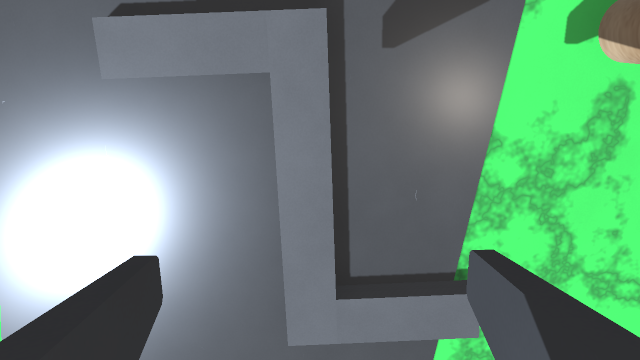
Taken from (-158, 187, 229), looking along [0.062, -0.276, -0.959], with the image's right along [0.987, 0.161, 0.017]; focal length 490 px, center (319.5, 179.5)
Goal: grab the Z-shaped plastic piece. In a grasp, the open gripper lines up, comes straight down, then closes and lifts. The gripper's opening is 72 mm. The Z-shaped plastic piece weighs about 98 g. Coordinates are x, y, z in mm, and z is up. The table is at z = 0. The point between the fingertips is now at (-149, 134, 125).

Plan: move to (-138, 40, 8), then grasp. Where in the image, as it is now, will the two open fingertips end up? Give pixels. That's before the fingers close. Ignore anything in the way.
(235, 334) and (375, 332)

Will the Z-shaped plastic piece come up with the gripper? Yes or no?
No
